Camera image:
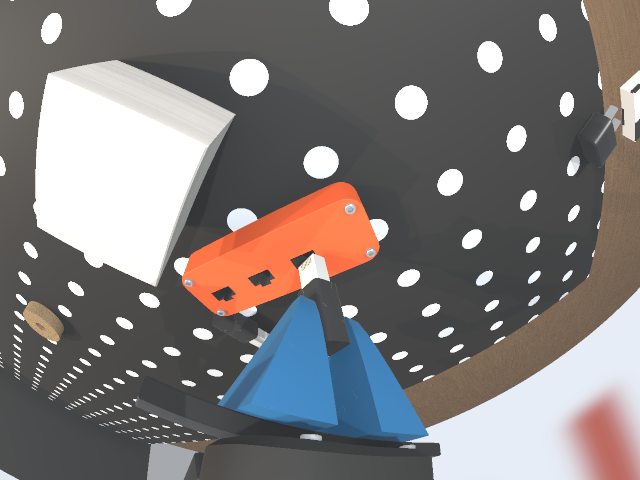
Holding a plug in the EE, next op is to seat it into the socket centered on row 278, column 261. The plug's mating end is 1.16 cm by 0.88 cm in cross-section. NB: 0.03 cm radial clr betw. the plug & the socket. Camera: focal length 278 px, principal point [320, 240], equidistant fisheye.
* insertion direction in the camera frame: [-0.10, -0.60, 0.79]
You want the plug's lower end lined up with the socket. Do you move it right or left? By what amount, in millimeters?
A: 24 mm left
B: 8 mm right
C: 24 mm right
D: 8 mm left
A
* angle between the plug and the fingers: 15°
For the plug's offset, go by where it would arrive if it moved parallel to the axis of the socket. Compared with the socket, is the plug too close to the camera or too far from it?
Too close
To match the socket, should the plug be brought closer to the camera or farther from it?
Farther
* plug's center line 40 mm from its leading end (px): [327, 340]
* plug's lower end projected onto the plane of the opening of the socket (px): [310, 259]
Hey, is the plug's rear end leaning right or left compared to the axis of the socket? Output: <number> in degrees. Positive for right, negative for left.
5
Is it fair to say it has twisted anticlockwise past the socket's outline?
Yes
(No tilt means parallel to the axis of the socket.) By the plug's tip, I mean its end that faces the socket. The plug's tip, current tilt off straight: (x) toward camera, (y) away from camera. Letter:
x
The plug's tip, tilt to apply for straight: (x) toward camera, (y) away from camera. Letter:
y
